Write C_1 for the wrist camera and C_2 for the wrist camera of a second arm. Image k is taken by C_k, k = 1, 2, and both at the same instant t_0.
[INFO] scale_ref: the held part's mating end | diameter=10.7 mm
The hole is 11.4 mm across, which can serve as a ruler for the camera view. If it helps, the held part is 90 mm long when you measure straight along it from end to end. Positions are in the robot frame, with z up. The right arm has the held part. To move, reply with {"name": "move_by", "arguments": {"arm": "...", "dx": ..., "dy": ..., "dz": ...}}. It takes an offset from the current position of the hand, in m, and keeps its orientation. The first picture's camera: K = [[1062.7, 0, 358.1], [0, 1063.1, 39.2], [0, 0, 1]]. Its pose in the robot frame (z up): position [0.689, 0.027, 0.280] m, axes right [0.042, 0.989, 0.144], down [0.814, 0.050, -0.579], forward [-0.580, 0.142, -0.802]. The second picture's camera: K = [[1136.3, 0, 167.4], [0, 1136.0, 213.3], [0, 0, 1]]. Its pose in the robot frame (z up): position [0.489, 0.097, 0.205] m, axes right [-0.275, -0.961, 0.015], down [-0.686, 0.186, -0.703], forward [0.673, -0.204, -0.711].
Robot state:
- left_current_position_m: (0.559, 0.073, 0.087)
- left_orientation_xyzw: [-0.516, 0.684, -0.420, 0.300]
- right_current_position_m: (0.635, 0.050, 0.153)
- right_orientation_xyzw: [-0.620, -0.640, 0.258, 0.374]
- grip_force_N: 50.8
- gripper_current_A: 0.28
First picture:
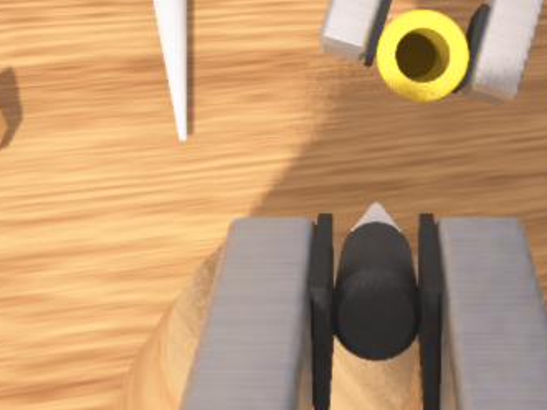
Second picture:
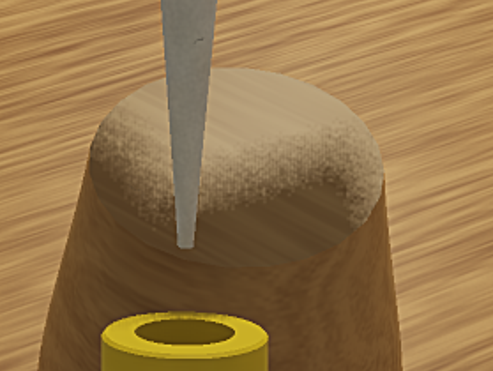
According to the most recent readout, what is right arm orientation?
[-0.620, -0.640, 0.258, 0.374]
